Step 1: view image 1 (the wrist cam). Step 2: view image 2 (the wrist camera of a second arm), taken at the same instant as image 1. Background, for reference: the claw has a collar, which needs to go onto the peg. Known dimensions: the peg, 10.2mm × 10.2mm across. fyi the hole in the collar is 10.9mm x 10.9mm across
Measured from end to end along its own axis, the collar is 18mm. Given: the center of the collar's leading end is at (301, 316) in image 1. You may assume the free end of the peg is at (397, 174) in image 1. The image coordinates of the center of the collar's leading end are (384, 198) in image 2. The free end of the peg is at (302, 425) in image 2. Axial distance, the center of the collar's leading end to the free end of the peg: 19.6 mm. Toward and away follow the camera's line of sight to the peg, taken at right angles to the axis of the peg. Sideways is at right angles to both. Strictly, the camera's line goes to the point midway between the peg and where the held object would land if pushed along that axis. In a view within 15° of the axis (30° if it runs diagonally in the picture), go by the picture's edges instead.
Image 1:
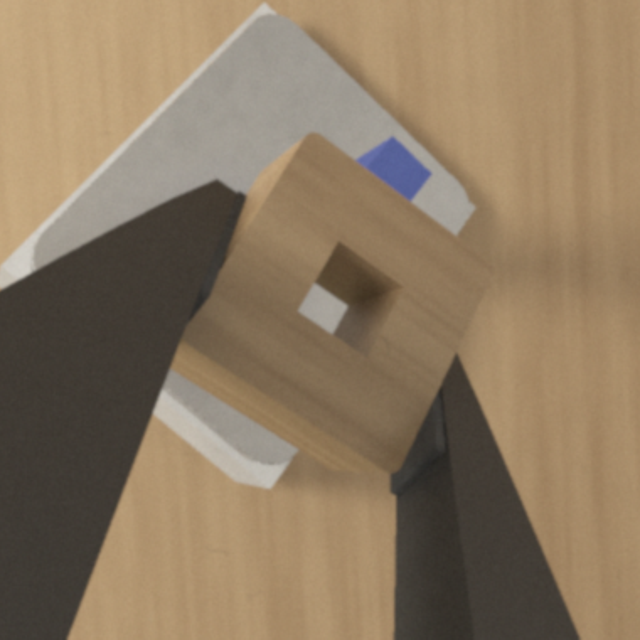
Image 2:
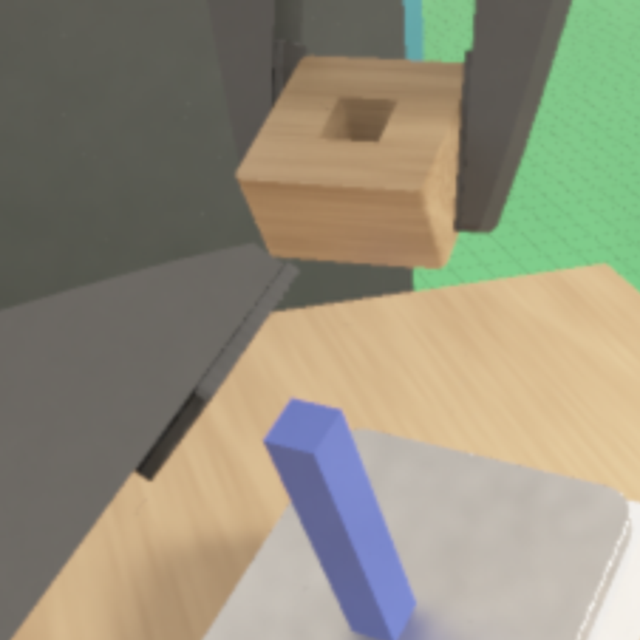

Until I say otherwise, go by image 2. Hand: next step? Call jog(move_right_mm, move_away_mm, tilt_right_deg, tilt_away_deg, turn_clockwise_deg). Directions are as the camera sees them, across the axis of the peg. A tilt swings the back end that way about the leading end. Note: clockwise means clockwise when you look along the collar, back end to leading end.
jog(-26.6, -27.7, 2, 2, 8)
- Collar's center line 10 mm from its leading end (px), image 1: (327, 307)
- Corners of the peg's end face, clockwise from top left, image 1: (393, 135), (432, 173), (402, 212), (361, 174)
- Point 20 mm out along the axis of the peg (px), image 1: (450, 145)
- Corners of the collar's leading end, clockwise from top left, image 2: (331, 134), (495, 143), (444, 271), (267, 257)
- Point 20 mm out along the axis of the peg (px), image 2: (269, 346)
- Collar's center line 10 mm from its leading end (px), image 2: (370, 156)
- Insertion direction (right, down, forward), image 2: [0.09, 0.66, 0.75]
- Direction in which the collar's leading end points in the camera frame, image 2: [0.11, 0.63, 0.77]
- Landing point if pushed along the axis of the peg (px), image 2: (408, 277)
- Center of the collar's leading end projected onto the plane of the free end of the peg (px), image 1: (260, 328)
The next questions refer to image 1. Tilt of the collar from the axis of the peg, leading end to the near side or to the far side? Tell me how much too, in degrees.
2° to the near side
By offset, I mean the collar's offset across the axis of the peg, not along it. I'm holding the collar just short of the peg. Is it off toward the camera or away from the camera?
It's off toward the camera.
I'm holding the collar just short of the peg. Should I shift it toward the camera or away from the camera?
I should shift it away from the camera.
